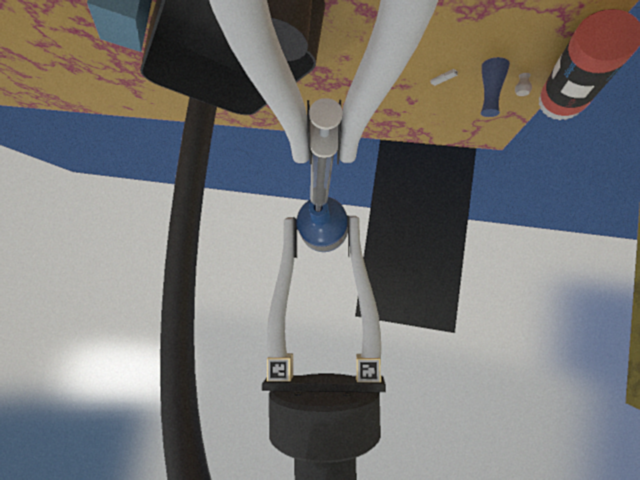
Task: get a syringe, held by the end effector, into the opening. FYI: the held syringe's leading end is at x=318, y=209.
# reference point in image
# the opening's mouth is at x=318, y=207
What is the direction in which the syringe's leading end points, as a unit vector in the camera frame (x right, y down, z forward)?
[-0.03, 0.26, 0.97]
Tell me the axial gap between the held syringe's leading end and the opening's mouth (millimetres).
0.3
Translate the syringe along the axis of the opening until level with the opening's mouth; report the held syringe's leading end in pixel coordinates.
x=318, y=209
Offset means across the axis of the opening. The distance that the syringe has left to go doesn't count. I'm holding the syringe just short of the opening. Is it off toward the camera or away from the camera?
It's off toward the camera.
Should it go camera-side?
No.
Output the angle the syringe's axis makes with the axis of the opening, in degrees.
7
